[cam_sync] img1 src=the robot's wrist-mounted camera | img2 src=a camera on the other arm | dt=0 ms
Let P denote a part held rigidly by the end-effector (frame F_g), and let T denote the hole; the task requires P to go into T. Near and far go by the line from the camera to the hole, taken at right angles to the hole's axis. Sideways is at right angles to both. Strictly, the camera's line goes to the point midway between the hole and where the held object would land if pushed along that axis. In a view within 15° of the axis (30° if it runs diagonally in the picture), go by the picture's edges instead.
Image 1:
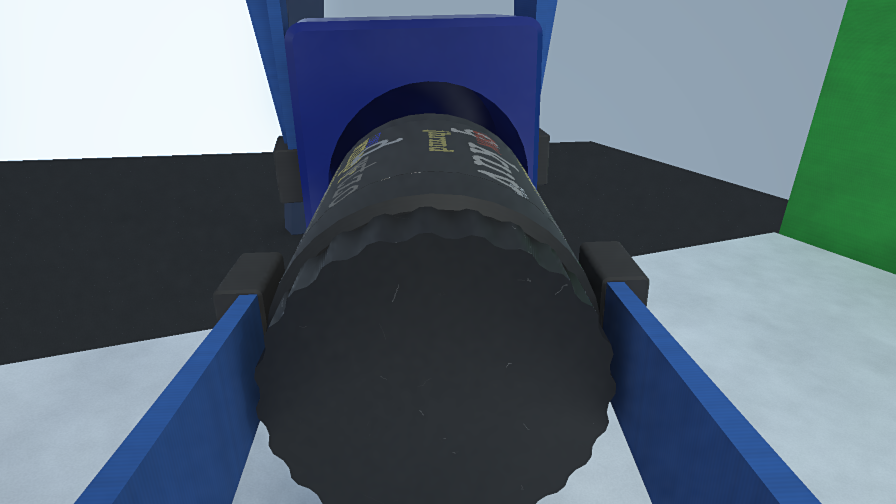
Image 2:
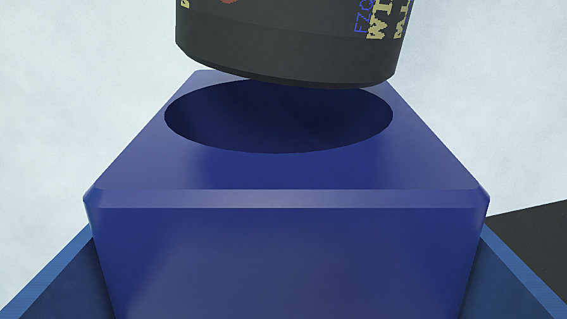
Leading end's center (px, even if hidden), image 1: (431, 214)
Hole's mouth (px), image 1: (431, 185)
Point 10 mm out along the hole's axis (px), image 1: (436, 194)
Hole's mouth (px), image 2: (279, 105)
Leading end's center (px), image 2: (285, 58)
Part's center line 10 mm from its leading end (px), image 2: (290, 22)
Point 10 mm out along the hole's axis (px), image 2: (278, 71)
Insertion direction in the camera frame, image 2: [0.00, 0.90, 0.44]
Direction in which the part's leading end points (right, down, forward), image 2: [-0.14, 0.89, 0.44]
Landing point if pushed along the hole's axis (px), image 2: (285, 100)
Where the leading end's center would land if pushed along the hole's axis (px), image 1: (425, 202)
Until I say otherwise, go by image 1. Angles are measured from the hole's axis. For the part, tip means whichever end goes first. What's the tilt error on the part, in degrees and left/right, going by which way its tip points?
7.3° right
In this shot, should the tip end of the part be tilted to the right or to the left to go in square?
It should be tilted to the left.
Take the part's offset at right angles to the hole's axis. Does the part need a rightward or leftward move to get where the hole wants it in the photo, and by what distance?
Rightward, 4.0 mm
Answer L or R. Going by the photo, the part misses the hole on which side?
L
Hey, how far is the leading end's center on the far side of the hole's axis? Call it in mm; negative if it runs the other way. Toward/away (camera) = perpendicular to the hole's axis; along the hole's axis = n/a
+4.3
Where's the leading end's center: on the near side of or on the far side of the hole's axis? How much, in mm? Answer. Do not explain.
4.3 mm to the far side
